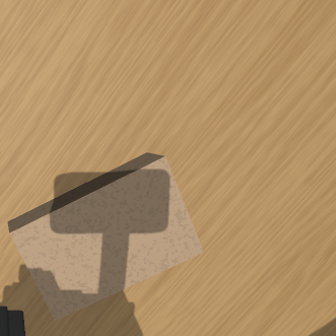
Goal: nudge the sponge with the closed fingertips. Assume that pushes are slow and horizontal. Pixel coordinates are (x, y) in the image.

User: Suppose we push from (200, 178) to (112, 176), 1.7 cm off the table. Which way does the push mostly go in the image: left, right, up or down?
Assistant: left

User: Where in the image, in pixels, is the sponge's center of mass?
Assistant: (101, 236)

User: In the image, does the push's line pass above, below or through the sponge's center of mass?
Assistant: Above it

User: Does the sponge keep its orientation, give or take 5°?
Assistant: No.
